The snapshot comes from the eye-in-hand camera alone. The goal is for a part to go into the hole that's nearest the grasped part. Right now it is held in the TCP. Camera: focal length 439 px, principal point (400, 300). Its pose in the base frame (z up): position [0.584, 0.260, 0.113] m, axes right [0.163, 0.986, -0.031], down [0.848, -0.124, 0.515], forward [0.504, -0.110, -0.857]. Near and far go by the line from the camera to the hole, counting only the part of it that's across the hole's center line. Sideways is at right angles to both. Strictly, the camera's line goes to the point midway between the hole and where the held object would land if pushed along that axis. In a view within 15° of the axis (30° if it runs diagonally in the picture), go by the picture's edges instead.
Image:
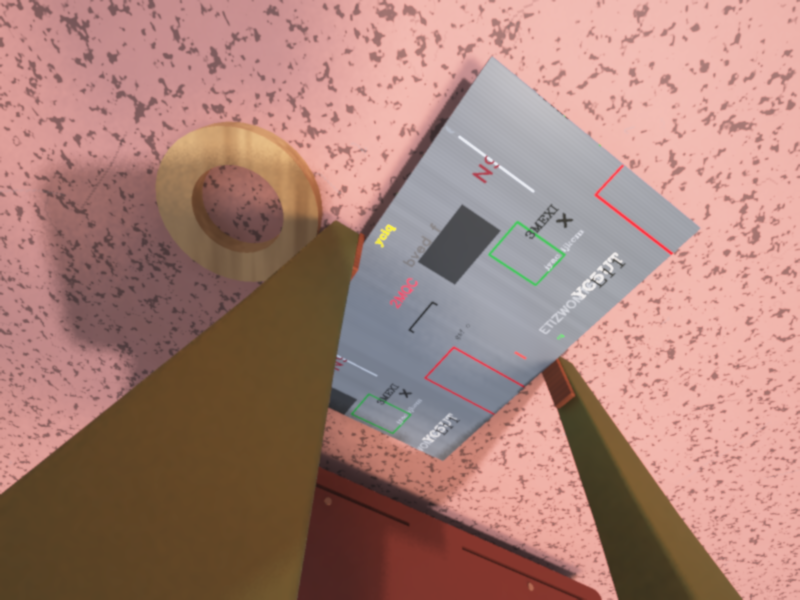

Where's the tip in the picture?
(362, 422)
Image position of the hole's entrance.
(329, 490)
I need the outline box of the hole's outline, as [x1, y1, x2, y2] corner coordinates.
[243, 451, 406, 525]
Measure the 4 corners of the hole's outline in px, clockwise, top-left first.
(245, 451), (406, 521), (406, 525), (243, 455)
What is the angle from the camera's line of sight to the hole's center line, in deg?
41°
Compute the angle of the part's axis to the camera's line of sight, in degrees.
49°
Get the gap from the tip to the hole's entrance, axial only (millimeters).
22.2 mm
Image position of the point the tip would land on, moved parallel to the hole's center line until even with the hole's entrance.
(322, 466)
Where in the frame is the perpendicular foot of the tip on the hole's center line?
(371, 446)
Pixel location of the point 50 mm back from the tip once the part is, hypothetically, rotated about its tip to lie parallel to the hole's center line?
(480, 290)
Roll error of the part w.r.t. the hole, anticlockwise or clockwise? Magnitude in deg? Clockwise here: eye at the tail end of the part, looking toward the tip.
Anticlockwise, 1°
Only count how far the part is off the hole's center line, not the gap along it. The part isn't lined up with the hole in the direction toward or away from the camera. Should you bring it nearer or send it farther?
Nearer
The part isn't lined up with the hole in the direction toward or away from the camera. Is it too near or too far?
Too far
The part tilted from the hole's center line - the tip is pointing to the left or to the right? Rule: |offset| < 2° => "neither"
neither
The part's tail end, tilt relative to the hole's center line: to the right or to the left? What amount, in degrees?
0°
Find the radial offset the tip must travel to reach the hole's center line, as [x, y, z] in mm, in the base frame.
[2.5, 2.7, 6.2]
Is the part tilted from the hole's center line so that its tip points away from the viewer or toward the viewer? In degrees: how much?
0°
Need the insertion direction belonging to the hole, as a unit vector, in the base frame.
[0.73, -0.68, 0.00]
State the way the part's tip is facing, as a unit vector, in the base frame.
[0.73, -0.68, 0.00]
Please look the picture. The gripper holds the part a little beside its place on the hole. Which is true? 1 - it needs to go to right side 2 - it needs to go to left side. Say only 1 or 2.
1
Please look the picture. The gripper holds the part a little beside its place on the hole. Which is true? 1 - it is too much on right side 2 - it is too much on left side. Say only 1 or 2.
2
